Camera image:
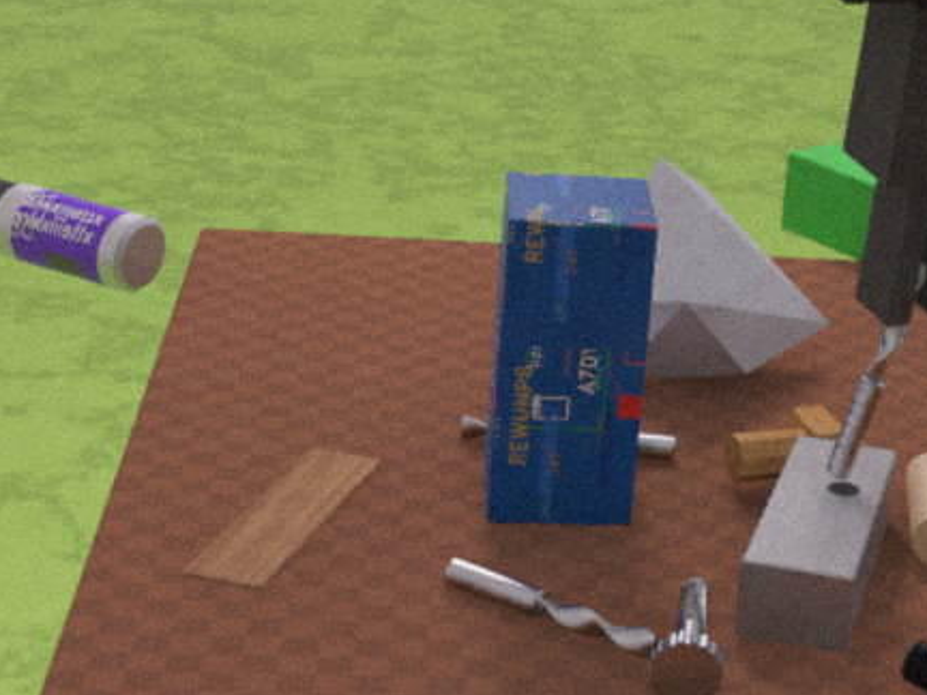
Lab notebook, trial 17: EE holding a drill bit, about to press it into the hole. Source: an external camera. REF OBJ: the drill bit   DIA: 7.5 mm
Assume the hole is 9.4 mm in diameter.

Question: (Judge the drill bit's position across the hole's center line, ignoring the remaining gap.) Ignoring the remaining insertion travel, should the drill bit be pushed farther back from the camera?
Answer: No.
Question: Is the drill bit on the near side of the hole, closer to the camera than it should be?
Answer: No
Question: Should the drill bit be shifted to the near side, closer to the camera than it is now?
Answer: Yes
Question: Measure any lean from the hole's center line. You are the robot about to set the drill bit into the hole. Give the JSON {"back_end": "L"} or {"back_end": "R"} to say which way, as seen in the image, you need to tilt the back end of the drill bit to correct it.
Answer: {"back_end": "L"}
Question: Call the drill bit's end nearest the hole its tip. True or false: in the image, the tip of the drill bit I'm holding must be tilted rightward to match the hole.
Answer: True
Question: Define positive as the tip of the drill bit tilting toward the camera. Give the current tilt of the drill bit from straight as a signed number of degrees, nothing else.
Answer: 9.6
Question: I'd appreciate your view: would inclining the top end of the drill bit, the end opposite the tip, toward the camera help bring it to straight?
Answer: Yes
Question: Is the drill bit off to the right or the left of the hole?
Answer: It's off to the left.
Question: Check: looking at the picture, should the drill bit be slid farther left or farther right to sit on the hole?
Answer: Farther right
